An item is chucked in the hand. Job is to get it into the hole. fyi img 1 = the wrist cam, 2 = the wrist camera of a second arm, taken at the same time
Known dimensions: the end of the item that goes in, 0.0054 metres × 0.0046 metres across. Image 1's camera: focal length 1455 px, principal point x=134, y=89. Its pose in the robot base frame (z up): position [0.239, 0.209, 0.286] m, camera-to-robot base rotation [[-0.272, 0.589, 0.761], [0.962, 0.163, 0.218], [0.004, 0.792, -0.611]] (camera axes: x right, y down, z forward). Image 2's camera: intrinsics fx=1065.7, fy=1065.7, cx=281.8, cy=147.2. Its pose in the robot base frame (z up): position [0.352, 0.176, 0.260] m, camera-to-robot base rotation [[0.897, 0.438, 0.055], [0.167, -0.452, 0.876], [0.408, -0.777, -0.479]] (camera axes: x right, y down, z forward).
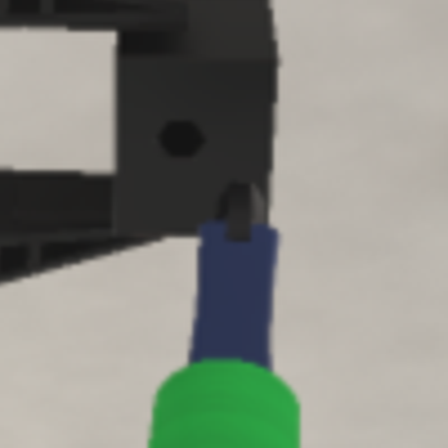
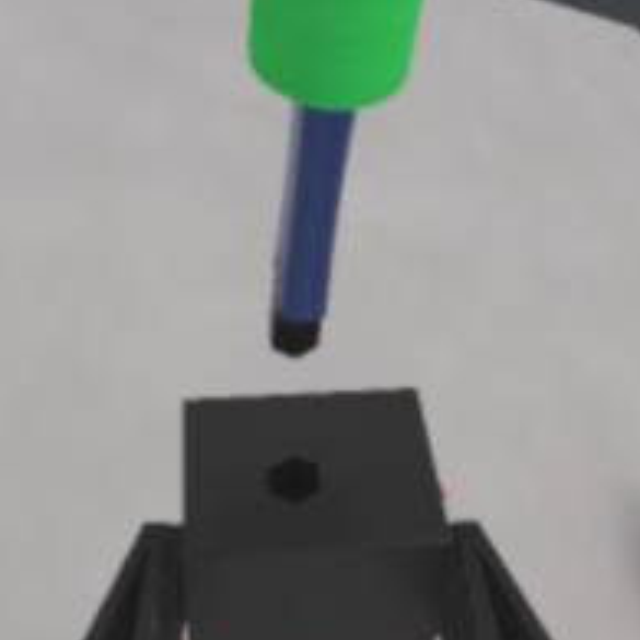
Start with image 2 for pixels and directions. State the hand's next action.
Tilt the item's back end 4 degrees left and 4 degrees farther from the camera, pivoting on its tip. Move the item 7 mm closer to the camera. Then push it straight in.
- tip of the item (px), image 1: x=241, y=197
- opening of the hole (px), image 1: x=180, y=139
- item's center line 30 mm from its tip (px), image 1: x=228, y=384
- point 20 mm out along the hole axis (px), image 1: x=182, y=234
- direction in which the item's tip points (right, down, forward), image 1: [0.10, -0.53, 0.84]
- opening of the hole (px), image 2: x=293, y=478
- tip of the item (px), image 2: x=292, y=340
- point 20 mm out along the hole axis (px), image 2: x=297, y=331
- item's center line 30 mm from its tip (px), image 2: x=324, y=91
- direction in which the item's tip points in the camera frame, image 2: [-0.08, 0.77, 0.64]
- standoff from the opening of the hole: 12 mm
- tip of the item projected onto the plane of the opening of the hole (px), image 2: x=290, y=423
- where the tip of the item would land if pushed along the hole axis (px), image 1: x=237, y=142
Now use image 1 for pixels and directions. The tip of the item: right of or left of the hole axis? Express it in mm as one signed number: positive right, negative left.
7
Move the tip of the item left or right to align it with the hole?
left
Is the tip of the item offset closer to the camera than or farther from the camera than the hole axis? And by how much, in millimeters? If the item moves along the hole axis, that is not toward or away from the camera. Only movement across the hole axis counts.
farther, 1 mm
